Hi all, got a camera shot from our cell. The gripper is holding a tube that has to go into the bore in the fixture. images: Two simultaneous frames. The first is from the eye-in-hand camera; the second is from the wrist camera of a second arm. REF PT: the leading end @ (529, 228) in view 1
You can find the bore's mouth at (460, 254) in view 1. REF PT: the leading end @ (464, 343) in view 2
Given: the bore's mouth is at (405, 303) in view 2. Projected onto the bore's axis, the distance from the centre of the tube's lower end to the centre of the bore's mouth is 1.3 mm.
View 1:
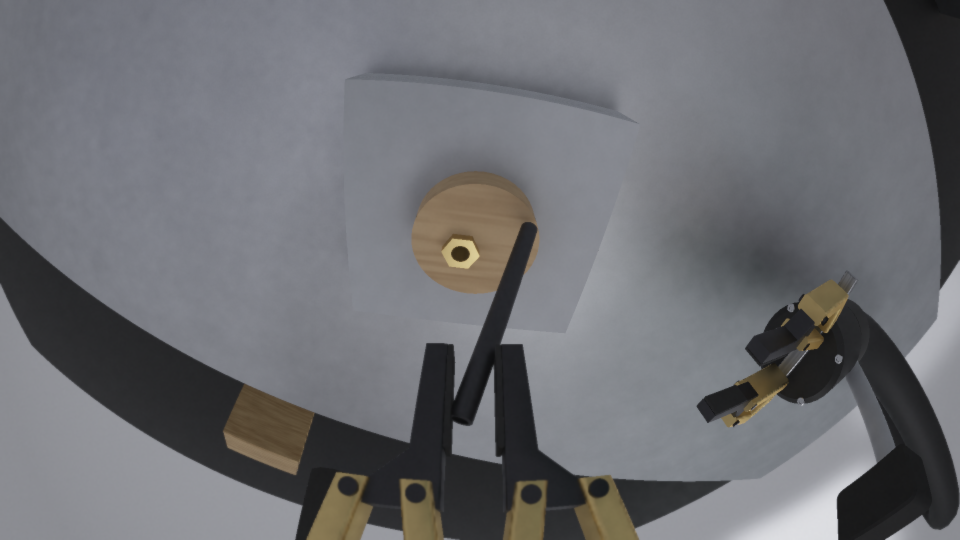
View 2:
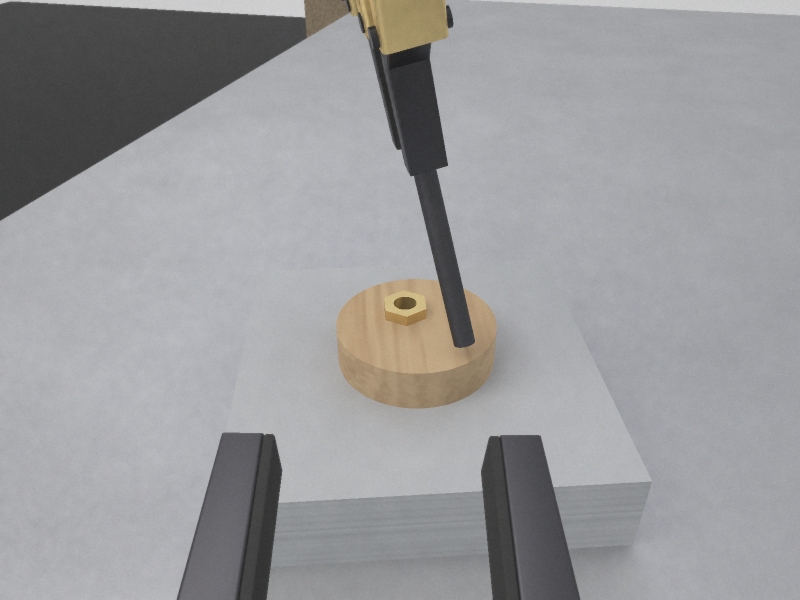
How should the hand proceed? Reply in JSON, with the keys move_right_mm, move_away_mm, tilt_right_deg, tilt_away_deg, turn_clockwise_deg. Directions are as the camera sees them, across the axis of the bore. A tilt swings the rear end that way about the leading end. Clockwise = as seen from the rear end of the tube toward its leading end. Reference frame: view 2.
{"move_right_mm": -18.8, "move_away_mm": 22.1, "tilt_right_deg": 14, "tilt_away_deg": -15, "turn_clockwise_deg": 0}

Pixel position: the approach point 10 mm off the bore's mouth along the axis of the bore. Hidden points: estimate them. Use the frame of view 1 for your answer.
(459, 268)

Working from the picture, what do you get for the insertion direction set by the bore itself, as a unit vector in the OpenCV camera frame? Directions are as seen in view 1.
[-0.01, -0.59, 0.81]

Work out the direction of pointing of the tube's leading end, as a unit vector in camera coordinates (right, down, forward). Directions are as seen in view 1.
[0.30, -0.69, 0.66]

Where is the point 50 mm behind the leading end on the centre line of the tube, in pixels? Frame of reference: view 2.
(426, 178)

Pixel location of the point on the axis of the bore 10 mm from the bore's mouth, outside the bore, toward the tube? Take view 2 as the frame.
(405, 277)

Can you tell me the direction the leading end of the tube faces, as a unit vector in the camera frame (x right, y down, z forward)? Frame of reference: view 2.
[0.24, 0.92, 0.30]

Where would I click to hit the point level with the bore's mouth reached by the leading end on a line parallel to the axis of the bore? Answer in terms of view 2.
(464, 346)

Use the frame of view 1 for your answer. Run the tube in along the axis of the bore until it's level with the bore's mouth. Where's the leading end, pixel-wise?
(528, 227)
